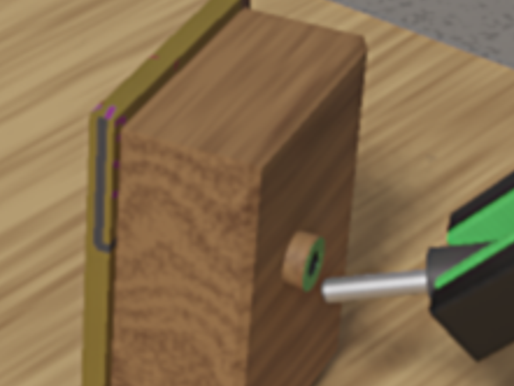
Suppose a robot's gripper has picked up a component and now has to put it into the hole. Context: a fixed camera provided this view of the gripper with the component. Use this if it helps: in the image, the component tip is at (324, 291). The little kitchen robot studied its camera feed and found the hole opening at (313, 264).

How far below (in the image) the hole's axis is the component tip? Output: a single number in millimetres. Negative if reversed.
4
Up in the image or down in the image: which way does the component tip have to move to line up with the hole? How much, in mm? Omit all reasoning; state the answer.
4 mm up
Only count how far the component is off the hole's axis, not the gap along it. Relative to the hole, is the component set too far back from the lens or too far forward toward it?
Too far back from the lens, 3 mm.
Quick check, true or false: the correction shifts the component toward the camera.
True
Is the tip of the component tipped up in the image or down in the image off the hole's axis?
Down
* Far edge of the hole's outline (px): (317, 265)
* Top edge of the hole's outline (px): (317, 250)
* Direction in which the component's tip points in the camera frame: [-0.91, 0.10, 0.41]
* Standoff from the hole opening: 2 mm
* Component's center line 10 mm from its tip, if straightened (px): (382, 307)
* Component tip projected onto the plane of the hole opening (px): (311, 287)
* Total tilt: 21 degrees
